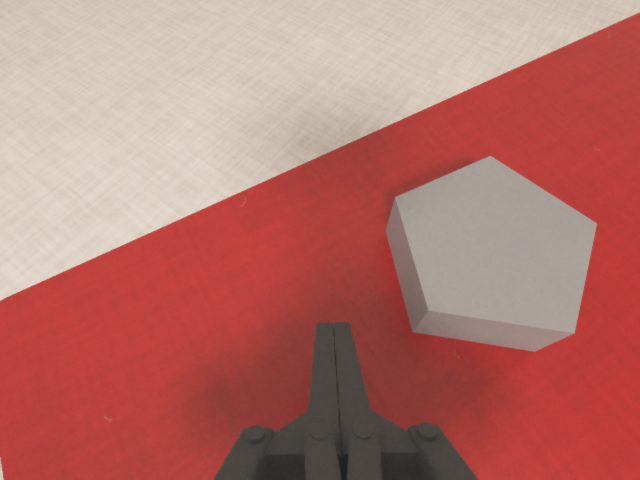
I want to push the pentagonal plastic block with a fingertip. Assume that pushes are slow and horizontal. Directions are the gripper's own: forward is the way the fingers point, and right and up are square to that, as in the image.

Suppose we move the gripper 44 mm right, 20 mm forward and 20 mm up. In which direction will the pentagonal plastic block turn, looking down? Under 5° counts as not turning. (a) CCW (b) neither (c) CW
b

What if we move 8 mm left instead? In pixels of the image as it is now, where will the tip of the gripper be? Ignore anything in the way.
(312, 347)
